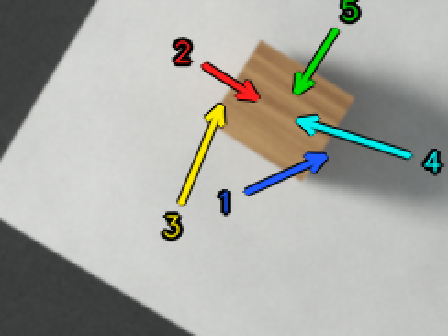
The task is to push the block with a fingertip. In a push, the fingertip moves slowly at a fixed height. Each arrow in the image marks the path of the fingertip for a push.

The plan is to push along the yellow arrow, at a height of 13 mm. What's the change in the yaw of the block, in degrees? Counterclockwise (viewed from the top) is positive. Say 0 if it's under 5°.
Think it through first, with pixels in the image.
The push goes from (181, 202) to (220, 107).
In the image, it goes mostly up.
The center of mass is at (281, 112).
The push's line passes left of the center of mass.
Pushing up, left of the center of mass, turns it clockwise.
Answer: -16
